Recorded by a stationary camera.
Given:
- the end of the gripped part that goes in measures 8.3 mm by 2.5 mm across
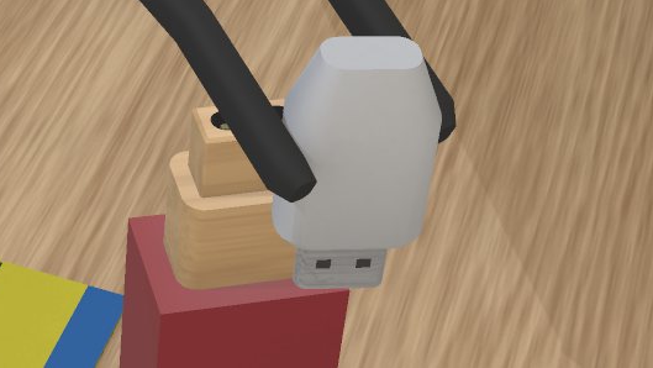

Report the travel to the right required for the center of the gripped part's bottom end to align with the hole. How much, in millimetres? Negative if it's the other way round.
-10
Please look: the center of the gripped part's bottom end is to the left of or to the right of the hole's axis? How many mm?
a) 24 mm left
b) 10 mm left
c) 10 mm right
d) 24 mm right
c
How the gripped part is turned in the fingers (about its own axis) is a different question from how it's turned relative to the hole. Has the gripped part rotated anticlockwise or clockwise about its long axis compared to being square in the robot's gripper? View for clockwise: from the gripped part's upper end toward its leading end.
Clockwise
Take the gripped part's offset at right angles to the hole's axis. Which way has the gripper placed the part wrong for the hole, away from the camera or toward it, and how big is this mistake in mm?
Toward the camera, 31 mm.
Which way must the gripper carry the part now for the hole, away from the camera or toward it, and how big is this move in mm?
Away from the camera, 31 mm.
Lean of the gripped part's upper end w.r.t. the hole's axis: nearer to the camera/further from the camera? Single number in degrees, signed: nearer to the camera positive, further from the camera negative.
0
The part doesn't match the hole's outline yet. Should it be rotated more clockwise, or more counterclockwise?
It should be rotated more counterclockwise.
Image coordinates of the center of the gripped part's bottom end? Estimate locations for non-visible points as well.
(337, 280)
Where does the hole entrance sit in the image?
(251, 117)
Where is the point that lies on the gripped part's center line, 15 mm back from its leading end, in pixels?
(356, 155)
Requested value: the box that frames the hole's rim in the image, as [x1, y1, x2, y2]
[210, 105, 292, 130]
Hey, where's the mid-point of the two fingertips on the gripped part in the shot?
(374, 162)
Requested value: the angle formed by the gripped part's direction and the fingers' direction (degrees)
68
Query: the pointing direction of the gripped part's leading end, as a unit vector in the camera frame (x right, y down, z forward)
[-0.04, 0.81, 0.59]
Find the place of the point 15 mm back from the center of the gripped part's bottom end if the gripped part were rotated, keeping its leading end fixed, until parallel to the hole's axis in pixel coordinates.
(356, 155)
